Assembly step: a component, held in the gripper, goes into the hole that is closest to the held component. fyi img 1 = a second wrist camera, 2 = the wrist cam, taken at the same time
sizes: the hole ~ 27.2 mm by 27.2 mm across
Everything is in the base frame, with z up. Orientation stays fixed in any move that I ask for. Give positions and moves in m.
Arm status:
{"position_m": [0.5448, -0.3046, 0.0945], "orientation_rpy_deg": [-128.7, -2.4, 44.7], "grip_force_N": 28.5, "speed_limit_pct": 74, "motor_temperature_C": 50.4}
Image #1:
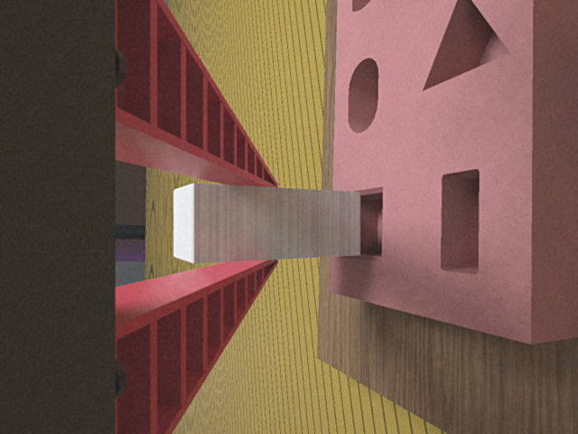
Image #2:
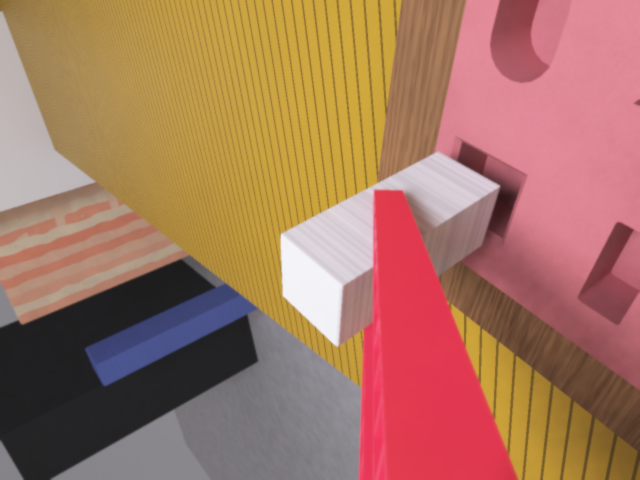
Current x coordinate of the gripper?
0.5448 m
